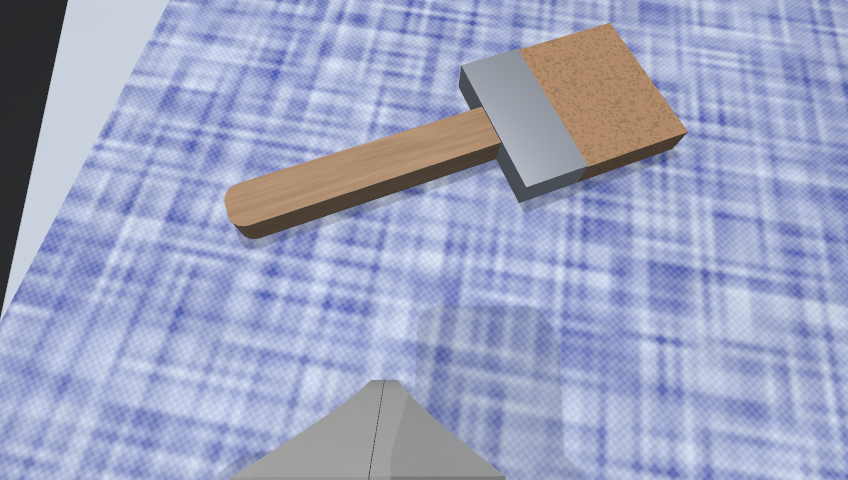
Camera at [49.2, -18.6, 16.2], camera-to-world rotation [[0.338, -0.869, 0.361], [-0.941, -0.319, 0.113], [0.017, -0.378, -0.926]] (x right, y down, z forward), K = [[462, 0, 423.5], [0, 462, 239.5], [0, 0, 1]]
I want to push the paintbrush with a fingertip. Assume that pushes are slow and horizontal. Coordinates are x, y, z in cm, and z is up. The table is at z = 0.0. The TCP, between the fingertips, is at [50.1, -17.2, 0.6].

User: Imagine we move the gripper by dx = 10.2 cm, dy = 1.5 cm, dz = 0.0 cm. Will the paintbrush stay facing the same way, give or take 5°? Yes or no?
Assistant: No
